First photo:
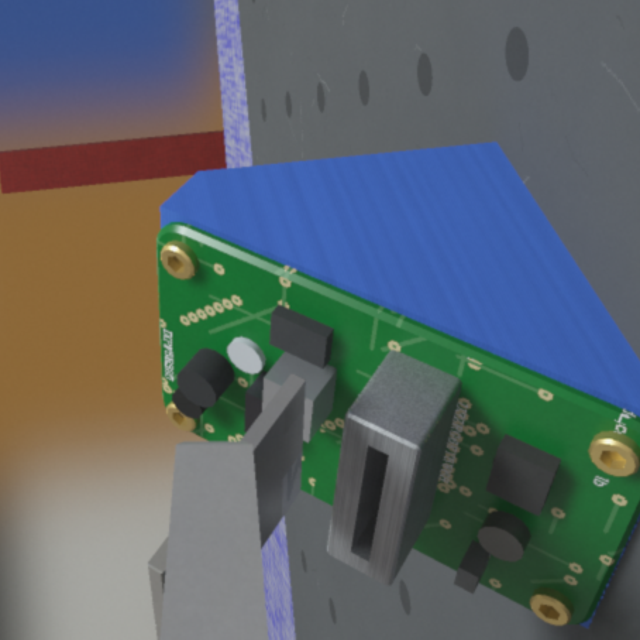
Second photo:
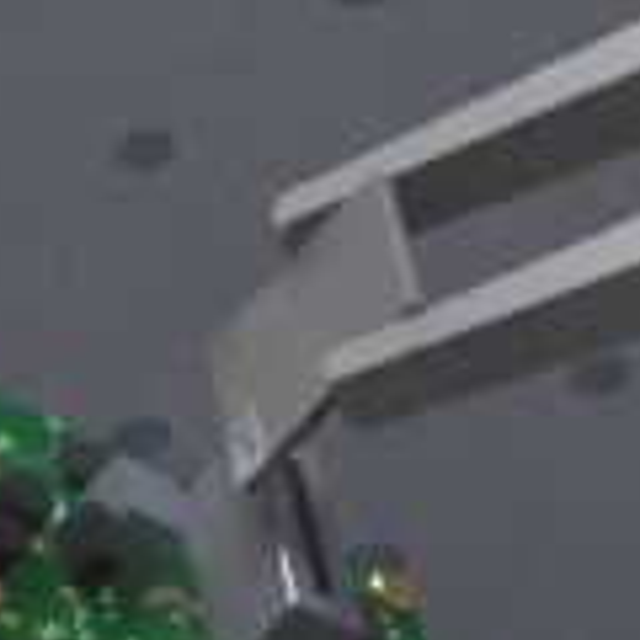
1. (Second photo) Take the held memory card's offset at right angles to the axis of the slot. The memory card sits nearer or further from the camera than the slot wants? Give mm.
Further, 2.5 mm.
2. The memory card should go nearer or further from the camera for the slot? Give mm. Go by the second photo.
Nearer, 2.5 mm.
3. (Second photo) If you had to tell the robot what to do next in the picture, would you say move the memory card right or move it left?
I'd say move it right.
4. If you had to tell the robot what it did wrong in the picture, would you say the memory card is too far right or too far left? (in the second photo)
I'd say it's too far left.
